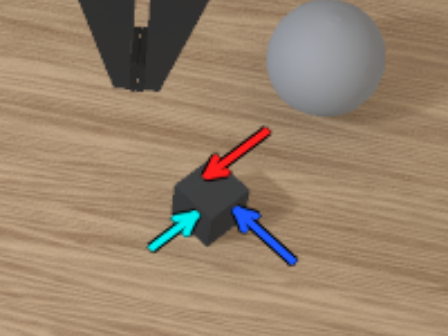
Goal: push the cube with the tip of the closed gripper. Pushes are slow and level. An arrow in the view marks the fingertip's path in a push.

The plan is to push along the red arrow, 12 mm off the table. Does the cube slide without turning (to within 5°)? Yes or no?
No

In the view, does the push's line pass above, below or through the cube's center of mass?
Above it

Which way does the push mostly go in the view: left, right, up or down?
left

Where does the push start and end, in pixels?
From [266, 131] to [206, 175]
